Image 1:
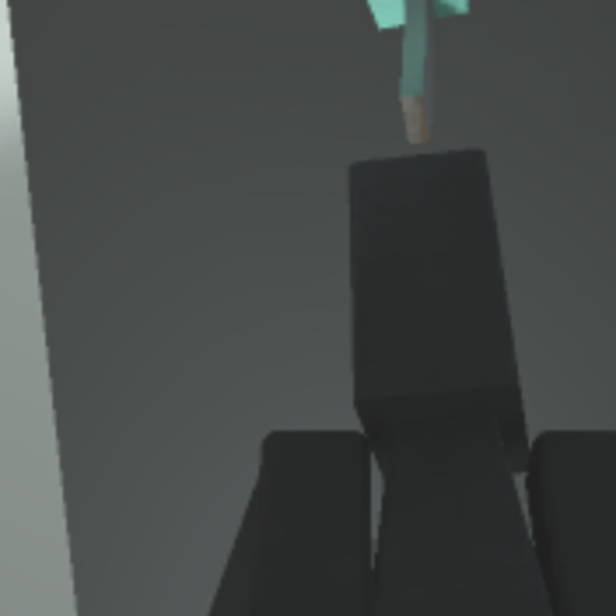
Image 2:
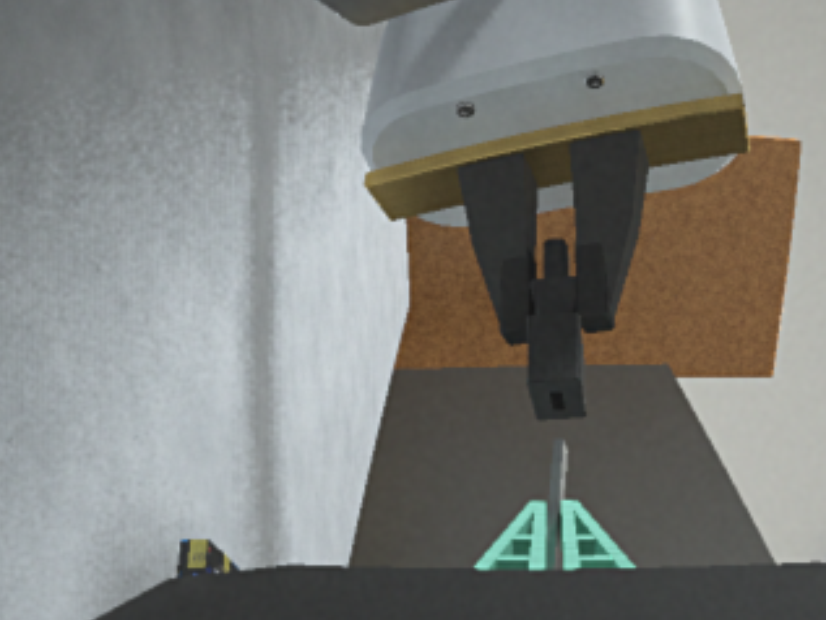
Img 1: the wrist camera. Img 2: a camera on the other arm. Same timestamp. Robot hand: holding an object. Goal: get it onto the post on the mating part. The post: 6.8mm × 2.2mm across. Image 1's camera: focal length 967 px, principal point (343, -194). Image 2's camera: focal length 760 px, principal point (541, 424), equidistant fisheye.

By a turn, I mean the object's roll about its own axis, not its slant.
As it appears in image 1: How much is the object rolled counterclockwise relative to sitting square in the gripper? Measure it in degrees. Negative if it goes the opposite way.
9
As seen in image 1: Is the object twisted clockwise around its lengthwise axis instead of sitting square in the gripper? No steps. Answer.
No
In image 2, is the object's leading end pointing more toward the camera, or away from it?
Toward
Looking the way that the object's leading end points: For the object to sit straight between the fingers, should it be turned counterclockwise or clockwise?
Clockwise
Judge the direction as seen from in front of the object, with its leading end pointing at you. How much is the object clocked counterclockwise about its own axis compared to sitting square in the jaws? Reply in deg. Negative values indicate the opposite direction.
-9
